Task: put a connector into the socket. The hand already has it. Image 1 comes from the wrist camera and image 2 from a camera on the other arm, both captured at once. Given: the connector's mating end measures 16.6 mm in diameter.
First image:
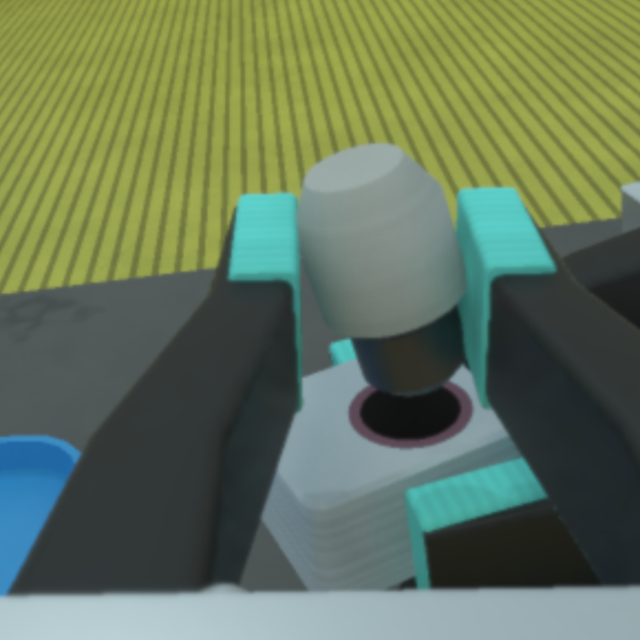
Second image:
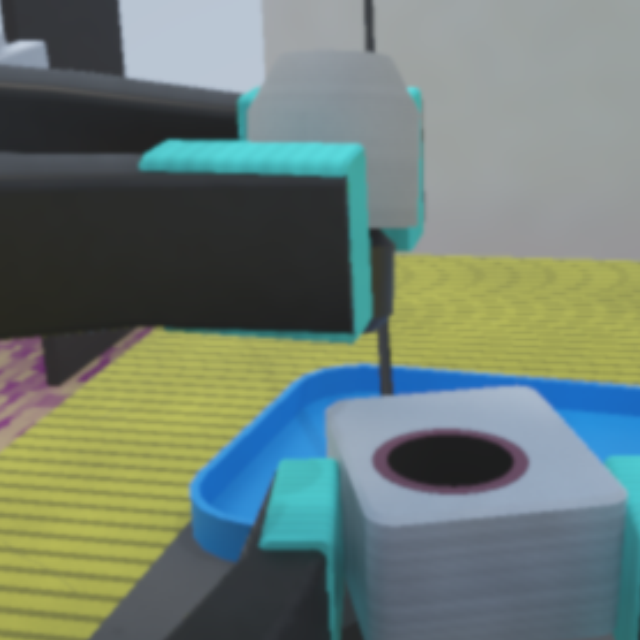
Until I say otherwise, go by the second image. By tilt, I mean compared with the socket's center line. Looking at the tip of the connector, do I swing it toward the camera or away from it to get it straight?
Away

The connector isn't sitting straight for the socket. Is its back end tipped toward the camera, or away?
Away

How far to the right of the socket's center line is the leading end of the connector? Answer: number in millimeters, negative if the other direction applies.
-16

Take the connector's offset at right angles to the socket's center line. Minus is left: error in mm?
-16 mm
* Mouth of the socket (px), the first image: [410, 409]
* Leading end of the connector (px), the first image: [419, 371]
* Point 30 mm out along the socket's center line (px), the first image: [393, 253]
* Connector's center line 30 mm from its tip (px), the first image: [363, 198]
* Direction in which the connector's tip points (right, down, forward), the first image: [0.31, 0.89, 0.33]
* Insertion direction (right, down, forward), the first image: [0.13, 0.93, 0.34]
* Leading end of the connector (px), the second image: [331, 330]
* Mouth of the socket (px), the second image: [450, 459]
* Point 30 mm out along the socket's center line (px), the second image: [453, 243]
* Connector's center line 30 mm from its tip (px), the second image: [334, 97]
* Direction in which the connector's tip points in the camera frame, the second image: [-0.02, 0.98, 0.18]
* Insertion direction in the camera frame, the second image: [0.02, 0.93, 0.36]
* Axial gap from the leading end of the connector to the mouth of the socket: 18 mm
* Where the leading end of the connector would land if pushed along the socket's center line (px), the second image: [334, 452]
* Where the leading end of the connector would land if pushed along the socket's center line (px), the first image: [428, 468]

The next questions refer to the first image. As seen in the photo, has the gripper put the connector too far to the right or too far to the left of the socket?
It has put it too far to the right.

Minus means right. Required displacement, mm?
2 mm
